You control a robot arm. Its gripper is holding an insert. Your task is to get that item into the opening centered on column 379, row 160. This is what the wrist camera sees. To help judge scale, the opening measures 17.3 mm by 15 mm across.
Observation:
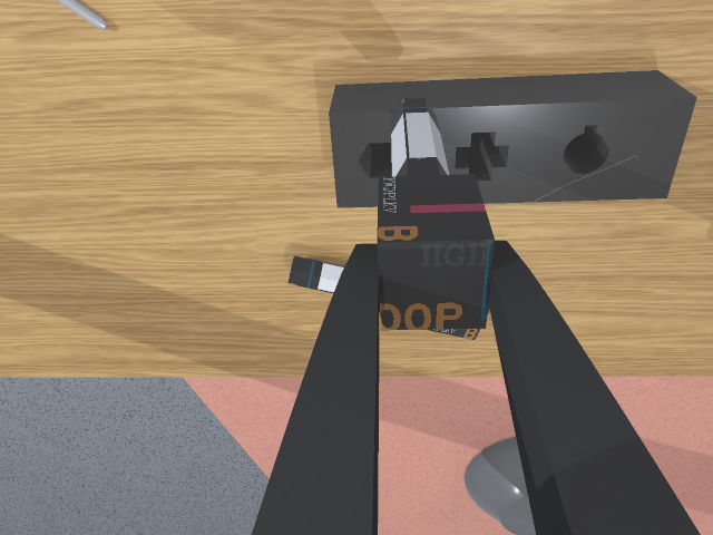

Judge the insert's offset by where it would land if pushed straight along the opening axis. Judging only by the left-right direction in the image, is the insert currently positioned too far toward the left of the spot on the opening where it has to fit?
No
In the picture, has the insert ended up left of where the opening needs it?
No
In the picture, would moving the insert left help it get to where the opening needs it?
Yes
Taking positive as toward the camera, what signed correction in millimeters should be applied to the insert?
-21.5 mm
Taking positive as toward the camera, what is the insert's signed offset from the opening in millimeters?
+21.5 mm
